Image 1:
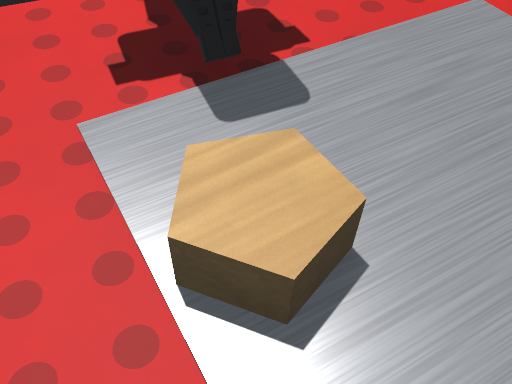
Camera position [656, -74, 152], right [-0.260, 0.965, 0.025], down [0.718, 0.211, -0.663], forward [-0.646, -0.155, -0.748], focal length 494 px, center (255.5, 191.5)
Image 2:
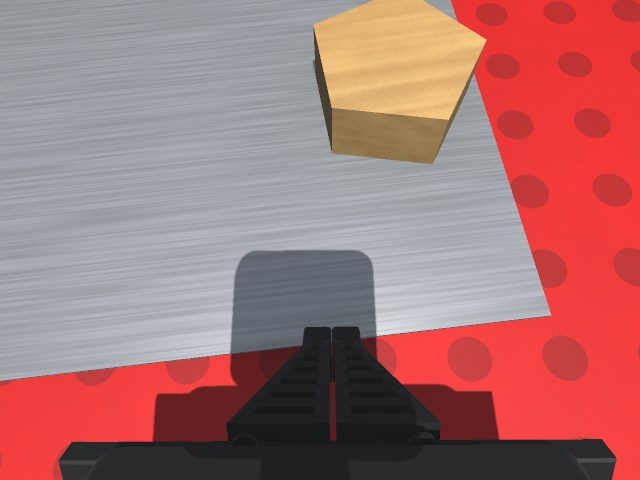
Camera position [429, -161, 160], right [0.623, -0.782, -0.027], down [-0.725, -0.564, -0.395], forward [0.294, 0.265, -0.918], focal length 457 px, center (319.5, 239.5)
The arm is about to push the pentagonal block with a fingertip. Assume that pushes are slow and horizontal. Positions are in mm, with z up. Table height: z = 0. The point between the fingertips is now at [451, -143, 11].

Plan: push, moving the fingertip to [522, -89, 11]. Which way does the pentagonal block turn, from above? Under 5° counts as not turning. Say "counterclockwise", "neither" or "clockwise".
clockwise
